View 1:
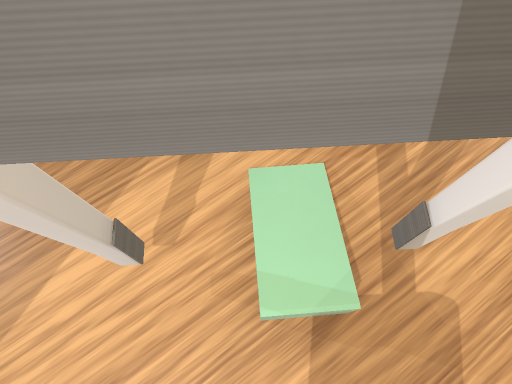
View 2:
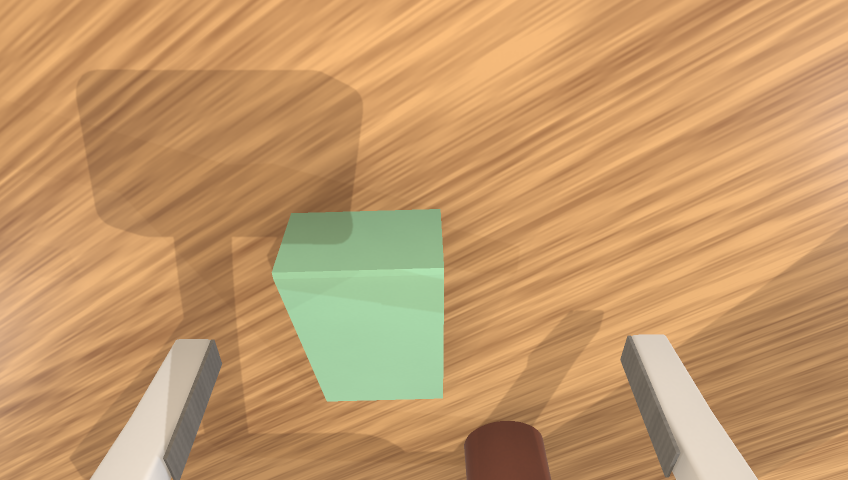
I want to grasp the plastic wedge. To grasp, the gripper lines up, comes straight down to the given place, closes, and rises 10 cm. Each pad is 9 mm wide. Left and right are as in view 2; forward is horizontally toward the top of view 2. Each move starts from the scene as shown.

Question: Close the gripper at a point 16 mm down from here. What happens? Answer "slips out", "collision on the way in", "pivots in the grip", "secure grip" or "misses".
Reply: secure grip

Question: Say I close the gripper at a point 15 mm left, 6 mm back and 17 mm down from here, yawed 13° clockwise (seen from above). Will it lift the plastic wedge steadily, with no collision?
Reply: Yes

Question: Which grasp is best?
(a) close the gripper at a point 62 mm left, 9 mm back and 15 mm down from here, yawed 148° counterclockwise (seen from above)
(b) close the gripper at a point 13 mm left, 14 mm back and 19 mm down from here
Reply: (b)

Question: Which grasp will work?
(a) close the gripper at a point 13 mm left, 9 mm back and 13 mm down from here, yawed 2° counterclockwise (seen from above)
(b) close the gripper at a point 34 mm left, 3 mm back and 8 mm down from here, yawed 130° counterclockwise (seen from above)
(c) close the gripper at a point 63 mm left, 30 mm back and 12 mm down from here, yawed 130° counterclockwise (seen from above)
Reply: (a)
